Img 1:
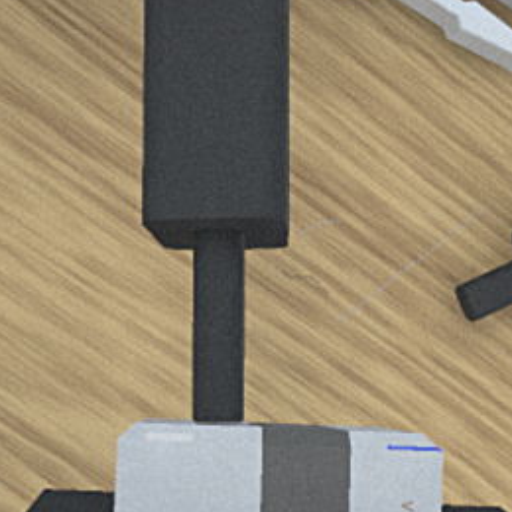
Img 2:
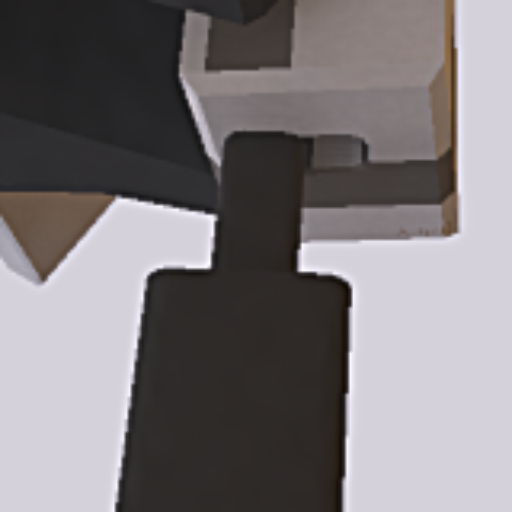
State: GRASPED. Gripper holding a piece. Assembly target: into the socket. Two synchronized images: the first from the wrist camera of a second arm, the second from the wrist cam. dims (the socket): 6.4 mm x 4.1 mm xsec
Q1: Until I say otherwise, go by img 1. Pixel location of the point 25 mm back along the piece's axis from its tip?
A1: [220, 76]
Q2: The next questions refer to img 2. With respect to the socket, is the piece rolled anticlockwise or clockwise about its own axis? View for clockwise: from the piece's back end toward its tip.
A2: Clockwise
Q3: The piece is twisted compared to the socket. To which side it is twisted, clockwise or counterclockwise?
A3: Clockwise
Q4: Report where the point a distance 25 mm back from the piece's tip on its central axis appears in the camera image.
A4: [237, 475]
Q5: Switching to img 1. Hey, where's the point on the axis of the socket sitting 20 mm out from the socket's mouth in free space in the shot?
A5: [247, 162]
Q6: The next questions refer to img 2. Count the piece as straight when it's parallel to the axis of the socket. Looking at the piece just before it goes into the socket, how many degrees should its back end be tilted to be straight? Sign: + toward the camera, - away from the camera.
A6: -1.7°
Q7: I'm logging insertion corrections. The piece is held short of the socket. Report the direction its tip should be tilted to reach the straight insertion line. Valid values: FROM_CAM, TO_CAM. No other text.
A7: TO_CAM
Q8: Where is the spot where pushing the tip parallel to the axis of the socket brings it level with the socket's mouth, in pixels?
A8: [265, 143]
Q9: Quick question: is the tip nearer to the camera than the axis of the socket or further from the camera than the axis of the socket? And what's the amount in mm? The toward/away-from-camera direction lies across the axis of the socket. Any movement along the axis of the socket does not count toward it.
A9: Nearer, 0.9 mm
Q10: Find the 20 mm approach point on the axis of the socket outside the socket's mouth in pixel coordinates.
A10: [310, 411]
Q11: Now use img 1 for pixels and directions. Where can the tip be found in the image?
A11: [218, 421]
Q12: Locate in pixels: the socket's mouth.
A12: [238, 423]
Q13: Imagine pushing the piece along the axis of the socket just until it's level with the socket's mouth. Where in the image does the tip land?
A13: [218, 424]
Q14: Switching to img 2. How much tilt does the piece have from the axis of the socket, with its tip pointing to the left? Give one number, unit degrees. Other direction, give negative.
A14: -0.2
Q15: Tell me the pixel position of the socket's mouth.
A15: [323, 154]
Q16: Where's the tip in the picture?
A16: [265, 145]
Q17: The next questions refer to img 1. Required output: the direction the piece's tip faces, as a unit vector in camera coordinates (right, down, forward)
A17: [-0.01, 1.00, -0.04]
